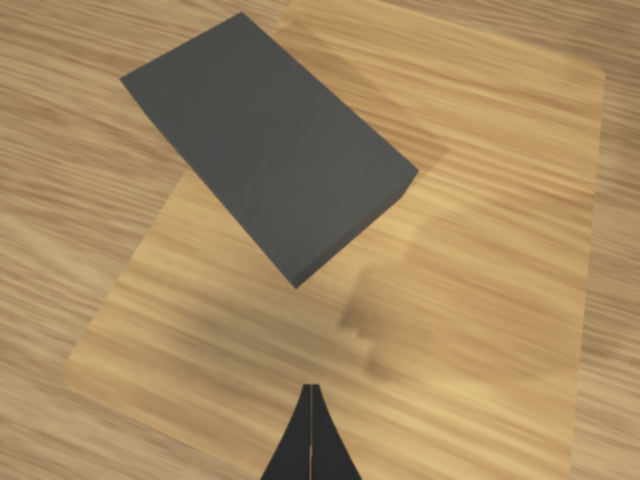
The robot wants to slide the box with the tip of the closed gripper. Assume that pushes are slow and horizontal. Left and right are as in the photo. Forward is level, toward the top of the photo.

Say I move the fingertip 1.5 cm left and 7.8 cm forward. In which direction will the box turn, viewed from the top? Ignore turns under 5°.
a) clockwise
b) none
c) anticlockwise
b

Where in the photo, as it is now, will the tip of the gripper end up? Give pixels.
[282, 220]

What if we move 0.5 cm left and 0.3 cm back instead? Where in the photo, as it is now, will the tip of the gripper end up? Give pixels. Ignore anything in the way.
[300, 398]

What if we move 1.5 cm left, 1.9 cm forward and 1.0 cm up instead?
[273, 344]

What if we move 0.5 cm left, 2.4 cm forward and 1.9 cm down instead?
[302, 331]

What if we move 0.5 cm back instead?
[311, 403]

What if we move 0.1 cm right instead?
[313, 391]
